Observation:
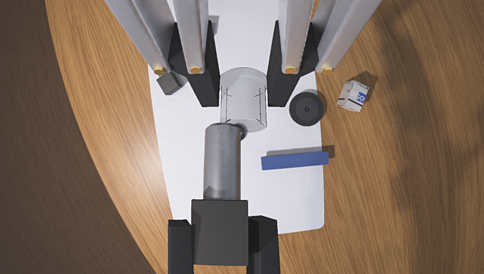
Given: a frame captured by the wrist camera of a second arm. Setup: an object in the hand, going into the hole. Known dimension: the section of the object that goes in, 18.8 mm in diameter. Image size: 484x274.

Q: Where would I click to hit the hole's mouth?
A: (243, 126)

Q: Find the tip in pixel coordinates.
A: (223, 127)

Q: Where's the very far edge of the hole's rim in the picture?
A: (242, 131)

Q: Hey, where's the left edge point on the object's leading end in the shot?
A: (209, 126)

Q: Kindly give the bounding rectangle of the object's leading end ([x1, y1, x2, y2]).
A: [209, 122, 237, 131]

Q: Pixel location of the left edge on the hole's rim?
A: (225, 126)

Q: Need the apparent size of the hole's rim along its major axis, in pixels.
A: 35

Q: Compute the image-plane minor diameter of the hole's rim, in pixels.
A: 11

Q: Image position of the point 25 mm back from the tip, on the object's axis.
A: (222, 174)

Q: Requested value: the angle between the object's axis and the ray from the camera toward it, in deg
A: 72

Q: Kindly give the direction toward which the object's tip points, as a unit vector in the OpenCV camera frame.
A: [0.00, -0.97, 0.26]

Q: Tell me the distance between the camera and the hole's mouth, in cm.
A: 13.5 cm

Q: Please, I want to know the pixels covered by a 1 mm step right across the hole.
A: 1.9

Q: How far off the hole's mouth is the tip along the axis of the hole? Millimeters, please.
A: 1.5 mm

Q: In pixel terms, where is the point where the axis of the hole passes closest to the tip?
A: (243, 129)

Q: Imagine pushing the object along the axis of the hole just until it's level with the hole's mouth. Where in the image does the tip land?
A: (223, 124)

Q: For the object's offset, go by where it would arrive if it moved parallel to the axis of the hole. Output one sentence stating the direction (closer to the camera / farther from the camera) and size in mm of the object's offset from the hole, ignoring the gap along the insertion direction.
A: The object is 3.3 mm closer to the camera.

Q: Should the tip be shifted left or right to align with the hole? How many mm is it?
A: 10.8 mm right

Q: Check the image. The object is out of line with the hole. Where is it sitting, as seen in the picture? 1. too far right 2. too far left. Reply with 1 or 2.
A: 2
